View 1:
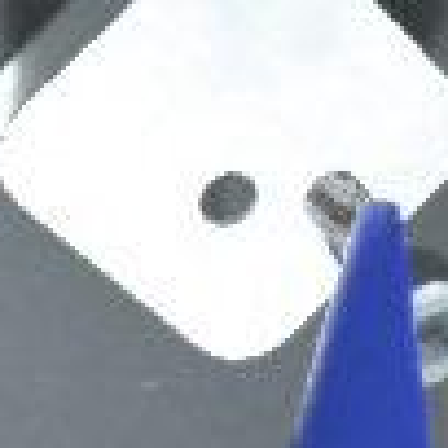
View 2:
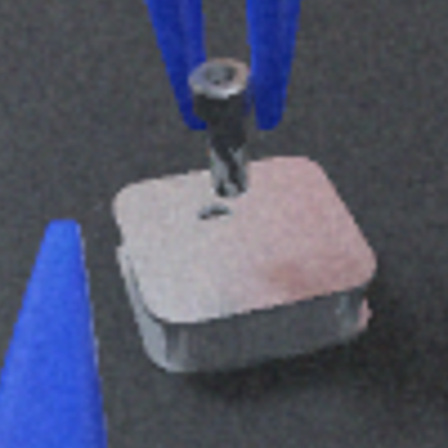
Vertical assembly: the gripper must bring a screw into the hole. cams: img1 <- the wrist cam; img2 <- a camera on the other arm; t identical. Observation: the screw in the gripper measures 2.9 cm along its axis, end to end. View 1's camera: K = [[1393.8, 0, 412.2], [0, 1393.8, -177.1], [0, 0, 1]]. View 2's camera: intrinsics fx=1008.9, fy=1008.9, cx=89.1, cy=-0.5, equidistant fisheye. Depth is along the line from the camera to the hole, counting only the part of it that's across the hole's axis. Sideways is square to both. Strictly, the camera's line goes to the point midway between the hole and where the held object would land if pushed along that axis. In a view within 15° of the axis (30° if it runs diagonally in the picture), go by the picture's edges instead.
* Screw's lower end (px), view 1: (331, 196)
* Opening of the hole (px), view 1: (228, 199)
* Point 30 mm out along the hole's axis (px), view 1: (289, 327)
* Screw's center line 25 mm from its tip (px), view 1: (416, 316)
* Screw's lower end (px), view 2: (231, 188)
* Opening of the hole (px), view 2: (215, 215)
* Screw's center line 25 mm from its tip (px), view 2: (222, 91)
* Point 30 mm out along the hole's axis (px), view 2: (215, 107)
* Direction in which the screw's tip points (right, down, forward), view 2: [0.15, 0.86, 0.49]
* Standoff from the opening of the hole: 17 mm
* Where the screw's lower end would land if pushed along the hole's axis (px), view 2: (231, 248)
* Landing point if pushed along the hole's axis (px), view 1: (293, 135)
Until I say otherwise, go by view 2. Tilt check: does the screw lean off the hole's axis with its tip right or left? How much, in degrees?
Right, 4°
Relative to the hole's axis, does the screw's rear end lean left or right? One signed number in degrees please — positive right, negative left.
-4
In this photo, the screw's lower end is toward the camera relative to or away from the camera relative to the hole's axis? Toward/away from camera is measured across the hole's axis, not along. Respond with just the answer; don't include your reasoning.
Toward
